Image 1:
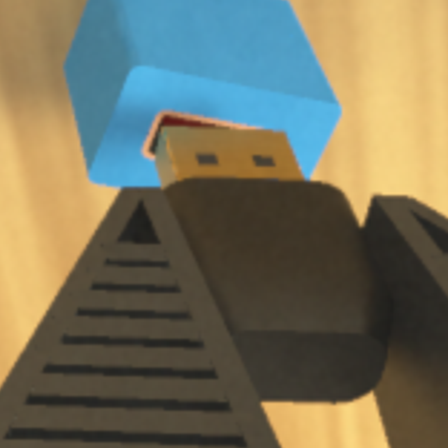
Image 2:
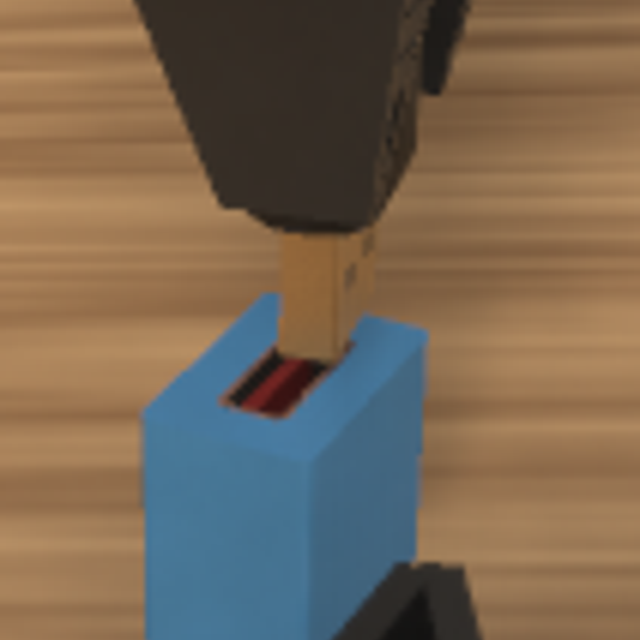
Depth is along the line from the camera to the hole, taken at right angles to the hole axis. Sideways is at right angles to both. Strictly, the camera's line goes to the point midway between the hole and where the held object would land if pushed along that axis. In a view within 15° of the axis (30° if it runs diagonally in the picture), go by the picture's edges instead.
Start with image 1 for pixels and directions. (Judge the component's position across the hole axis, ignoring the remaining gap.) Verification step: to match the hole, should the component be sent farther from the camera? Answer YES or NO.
YES
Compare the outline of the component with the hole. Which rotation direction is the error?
Counterclockwise
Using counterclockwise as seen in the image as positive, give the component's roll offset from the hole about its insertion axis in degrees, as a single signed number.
11
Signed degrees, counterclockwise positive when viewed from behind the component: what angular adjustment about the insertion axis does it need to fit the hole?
-11
